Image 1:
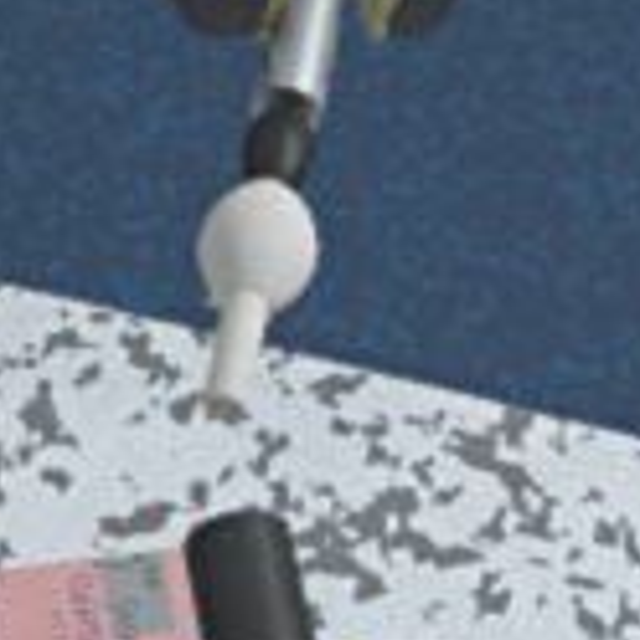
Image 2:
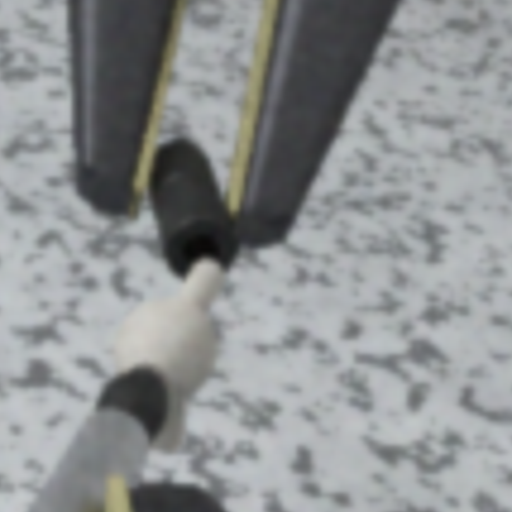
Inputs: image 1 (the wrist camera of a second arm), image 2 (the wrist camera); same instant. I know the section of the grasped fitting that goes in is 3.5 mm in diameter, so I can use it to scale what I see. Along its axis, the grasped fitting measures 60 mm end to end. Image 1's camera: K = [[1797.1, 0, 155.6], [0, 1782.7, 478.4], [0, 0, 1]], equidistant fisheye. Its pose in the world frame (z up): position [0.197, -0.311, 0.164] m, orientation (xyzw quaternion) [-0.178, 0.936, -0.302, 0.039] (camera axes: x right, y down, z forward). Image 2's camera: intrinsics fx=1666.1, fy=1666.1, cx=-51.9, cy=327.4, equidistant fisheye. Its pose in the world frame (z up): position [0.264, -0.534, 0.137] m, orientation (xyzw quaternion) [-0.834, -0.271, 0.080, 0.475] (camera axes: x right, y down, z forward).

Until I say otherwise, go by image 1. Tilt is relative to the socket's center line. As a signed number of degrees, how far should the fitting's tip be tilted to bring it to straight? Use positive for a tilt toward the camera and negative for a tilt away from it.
-8°
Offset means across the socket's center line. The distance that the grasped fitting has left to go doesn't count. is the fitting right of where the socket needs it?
yes
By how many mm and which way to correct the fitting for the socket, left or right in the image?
1 mm left
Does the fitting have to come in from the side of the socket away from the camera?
No
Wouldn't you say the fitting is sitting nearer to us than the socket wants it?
Yes
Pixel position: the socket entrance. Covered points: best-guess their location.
(235, 533)
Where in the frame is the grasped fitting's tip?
(223, 408)
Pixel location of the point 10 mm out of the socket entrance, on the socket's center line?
(210, 421)
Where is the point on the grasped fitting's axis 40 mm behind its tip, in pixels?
(297, 64)
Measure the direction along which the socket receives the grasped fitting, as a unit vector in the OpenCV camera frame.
[0.17, 0.85, -0.49]
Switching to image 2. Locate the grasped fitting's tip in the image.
(208, 276)
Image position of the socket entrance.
(201, 251)
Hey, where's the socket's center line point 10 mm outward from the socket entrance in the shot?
(213, 293)
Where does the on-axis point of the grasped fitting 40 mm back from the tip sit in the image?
(90, 480)
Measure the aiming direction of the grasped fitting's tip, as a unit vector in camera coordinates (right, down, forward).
[0.37, -0.44, 0.82]
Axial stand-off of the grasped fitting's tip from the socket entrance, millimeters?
10 mm
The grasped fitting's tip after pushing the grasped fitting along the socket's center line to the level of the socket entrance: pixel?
(196, 235)
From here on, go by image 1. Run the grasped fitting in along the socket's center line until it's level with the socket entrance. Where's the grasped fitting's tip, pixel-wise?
(248, 520)
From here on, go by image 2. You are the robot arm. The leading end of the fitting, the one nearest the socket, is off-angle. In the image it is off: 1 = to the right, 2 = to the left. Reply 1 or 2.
1
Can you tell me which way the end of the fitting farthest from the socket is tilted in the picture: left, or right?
Left
